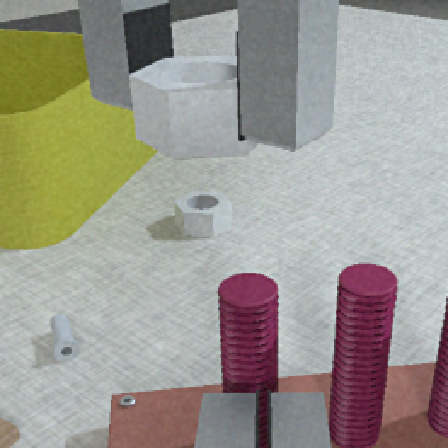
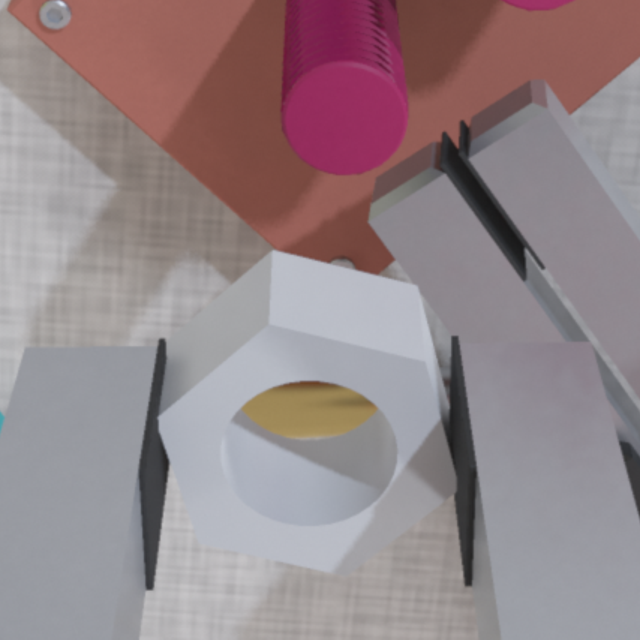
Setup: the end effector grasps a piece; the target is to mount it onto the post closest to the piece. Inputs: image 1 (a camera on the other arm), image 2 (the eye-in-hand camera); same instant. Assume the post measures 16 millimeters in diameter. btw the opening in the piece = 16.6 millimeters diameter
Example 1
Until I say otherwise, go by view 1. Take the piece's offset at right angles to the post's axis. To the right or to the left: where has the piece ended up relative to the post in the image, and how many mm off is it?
To the left, 8.4 mm
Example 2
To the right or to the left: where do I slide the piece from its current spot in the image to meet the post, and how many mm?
To the right, 8.4 mm
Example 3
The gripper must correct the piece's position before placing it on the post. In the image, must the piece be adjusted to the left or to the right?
To the right
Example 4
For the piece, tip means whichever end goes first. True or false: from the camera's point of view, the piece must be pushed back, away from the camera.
True
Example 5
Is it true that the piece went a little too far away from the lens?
No
